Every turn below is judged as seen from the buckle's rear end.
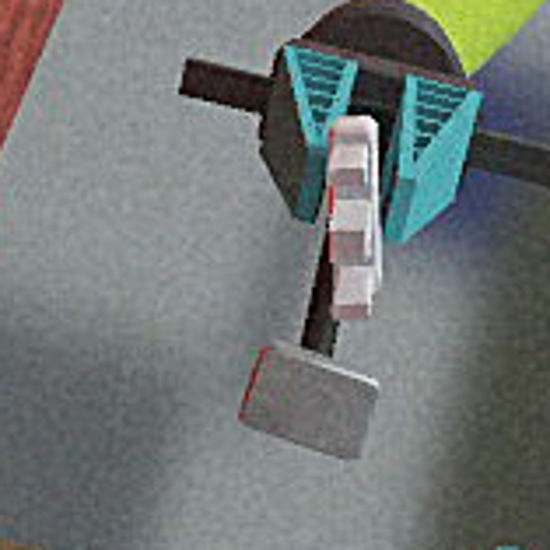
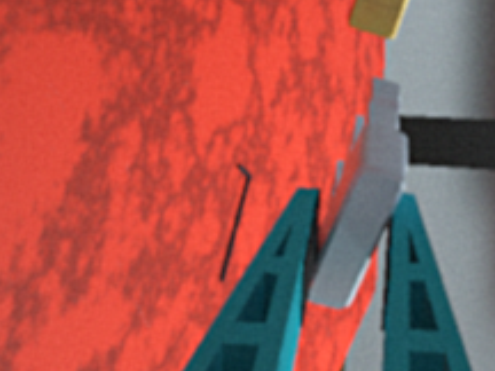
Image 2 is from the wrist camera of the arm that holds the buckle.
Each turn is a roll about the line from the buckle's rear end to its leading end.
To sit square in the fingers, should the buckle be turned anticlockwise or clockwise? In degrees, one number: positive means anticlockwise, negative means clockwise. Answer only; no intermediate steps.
16

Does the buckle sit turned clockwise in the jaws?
Yes
